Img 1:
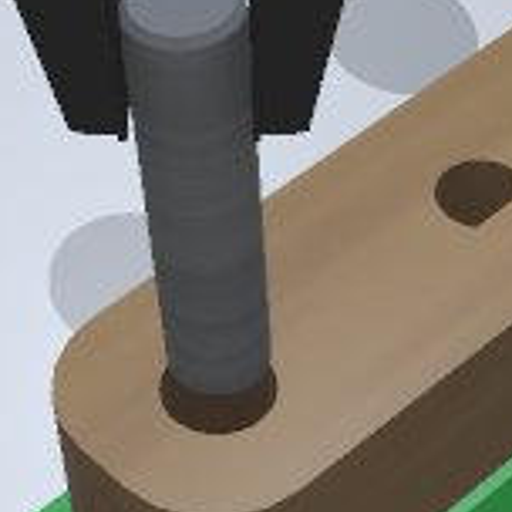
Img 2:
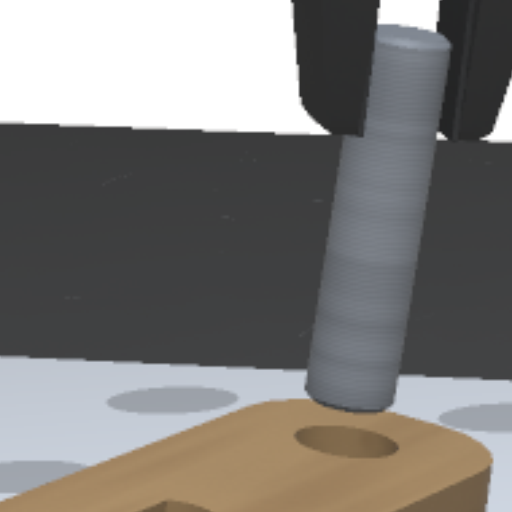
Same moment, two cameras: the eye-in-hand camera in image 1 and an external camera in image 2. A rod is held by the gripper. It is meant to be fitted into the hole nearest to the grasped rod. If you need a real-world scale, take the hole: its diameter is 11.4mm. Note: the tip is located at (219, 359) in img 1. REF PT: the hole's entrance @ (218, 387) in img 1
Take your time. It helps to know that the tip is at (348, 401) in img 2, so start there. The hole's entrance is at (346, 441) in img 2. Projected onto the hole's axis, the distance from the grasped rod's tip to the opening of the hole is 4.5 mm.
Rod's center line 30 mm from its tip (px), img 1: (193, 114)
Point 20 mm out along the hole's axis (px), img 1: (210, 239)
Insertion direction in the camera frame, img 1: [0.00, 0.55, 0.83]
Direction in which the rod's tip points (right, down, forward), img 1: [0.04, 0.55, 0.83]
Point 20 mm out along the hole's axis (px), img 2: (368, 265)
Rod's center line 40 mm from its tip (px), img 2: (404, 43)
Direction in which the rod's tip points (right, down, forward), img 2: [-0.13, 0.97, 0.23]
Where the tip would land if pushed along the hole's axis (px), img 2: (343, 440)
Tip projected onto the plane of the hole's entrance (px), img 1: (221, 389)

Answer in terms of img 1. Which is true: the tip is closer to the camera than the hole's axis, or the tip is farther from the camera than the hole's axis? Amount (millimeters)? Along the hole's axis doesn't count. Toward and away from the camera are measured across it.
Closer, 0.3 mm

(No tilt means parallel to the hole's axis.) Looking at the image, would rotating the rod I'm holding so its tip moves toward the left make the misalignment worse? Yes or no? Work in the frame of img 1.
No

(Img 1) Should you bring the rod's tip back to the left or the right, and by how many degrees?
The left, 2°

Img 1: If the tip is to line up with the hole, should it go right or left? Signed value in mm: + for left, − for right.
0.3
